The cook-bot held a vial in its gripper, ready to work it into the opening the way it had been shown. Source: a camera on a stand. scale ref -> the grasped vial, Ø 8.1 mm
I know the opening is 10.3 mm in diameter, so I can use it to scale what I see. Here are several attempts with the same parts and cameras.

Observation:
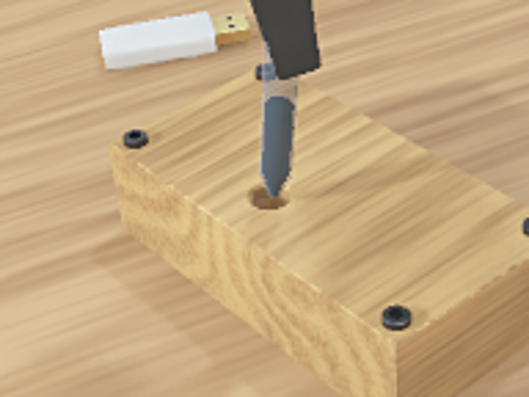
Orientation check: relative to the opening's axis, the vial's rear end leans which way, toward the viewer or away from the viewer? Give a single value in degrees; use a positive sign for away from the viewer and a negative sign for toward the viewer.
-5.9
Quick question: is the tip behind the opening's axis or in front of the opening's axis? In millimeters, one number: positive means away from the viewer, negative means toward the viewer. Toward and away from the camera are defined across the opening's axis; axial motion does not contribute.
-4
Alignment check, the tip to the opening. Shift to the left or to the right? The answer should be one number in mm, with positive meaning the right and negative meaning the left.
-1
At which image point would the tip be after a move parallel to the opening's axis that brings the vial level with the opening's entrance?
(275,205)
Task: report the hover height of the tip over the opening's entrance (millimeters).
3

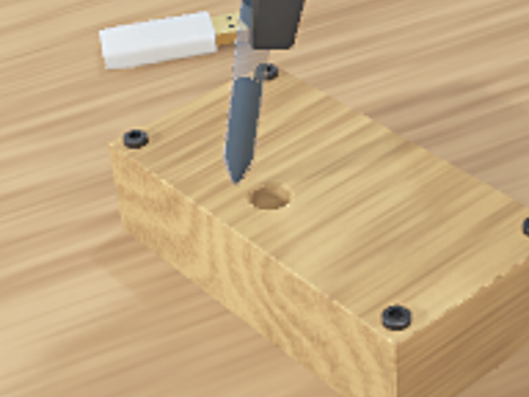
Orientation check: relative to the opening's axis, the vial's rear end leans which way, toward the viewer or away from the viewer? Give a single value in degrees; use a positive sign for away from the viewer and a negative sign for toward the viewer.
2.3
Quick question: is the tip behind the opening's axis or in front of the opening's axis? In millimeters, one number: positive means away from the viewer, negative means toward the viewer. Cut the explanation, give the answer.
3
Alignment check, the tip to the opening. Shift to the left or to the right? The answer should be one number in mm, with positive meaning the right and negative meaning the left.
8
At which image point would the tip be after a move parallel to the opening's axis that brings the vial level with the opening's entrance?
(236,192)
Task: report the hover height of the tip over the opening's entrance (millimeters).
3

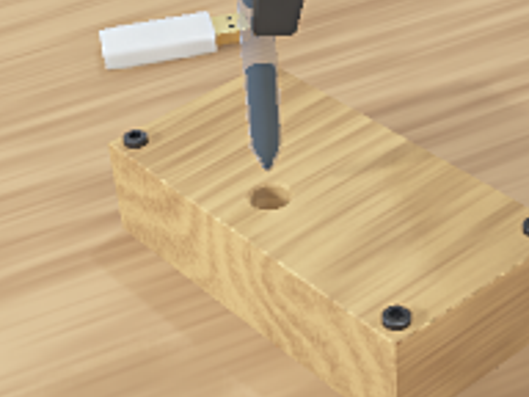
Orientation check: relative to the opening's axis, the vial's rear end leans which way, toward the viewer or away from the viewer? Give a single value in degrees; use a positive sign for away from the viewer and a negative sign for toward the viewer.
-0.1
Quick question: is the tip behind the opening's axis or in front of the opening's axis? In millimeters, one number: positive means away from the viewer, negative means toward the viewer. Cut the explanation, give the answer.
0
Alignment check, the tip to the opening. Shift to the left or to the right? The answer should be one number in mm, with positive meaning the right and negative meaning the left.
0
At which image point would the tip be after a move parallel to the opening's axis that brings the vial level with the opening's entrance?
(270,195)
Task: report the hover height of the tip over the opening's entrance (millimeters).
8

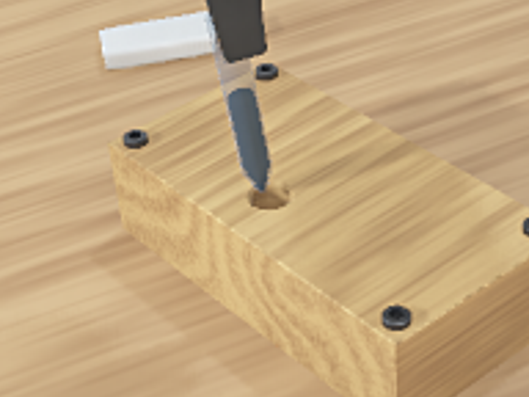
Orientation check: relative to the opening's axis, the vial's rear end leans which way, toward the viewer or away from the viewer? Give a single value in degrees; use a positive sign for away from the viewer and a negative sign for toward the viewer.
1.1
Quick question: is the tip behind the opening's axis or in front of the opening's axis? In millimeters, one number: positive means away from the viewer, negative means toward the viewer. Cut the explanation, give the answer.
1
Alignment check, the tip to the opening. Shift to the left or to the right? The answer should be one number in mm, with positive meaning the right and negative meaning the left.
2
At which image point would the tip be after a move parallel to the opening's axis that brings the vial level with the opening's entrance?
(262,193)
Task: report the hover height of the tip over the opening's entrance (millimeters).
1

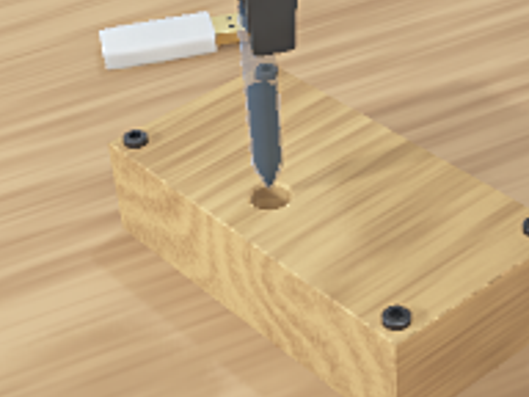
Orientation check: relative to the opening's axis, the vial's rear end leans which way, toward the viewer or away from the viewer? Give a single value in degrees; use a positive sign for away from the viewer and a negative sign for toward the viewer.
0.0
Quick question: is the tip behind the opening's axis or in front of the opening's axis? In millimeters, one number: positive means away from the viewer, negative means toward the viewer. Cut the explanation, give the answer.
0
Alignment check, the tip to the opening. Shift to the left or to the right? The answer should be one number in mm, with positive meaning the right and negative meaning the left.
0
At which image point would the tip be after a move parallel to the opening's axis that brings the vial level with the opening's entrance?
(270,195)
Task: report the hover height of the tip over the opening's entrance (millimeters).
3

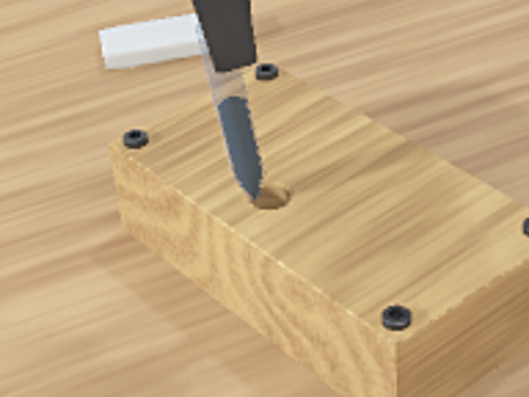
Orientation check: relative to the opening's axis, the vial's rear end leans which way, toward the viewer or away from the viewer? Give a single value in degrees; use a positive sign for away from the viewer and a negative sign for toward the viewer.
0.0
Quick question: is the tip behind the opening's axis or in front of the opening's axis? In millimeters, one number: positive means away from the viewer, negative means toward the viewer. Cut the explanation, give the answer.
-1
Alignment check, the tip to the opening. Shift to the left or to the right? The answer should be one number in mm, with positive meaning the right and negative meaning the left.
4
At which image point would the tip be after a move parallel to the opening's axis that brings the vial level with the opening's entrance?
(254,199)
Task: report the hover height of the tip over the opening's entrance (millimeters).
0

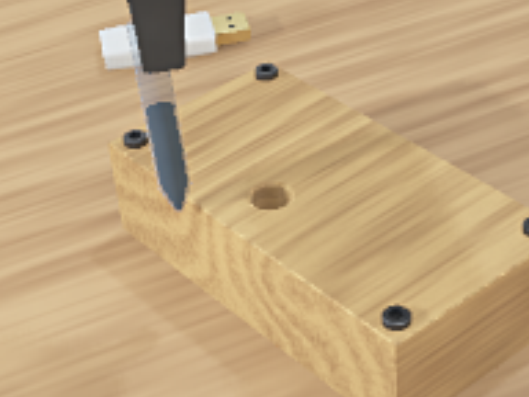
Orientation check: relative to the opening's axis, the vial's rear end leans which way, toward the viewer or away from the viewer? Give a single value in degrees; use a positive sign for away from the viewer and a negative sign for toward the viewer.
7.6
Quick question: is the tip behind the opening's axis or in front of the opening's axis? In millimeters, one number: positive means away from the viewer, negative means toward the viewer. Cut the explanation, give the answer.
-2
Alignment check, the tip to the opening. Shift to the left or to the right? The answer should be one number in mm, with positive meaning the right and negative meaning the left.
23
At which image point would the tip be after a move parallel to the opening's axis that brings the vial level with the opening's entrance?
(179,211)
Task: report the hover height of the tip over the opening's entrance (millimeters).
0
